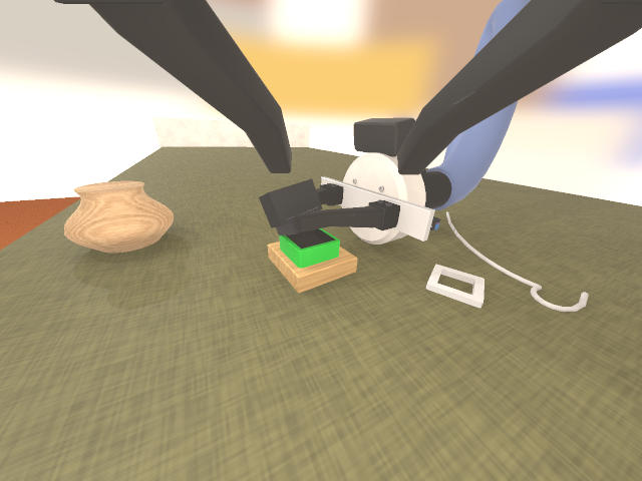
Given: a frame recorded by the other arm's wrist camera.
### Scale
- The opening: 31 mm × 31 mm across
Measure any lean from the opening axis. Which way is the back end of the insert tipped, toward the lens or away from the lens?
Away from the lens

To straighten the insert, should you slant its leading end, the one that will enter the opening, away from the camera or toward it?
away

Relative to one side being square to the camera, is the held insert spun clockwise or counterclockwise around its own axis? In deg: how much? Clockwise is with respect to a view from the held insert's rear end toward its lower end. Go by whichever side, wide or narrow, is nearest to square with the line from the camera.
29° counterclockwise

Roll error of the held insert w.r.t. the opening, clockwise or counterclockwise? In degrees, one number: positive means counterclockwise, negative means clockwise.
6

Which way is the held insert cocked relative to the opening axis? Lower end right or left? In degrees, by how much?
20° right

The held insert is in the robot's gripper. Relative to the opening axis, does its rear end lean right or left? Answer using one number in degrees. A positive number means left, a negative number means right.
20

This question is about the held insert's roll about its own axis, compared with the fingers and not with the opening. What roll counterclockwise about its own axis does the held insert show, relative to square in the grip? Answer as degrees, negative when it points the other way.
8

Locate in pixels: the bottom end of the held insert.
(301, 228)

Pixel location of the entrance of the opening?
(309, 236)

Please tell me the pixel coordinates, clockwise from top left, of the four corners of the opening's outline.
(283, 233), (315, 226), (336, 239), (301, 248)

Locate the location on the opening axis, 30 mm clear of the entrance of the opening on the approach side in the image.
(309, 200)

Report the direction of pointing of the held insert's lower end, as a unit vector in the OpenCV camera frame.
[0.33, 0.92, 0.20]

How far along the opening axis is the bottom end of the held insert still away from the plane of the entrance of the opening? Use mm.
7.2 mm

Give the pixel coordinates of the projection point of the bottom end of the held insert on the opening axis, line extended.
(309, 228)

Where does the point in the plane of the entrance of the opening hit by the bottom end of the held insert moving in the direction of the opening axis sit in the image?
(301, 237)
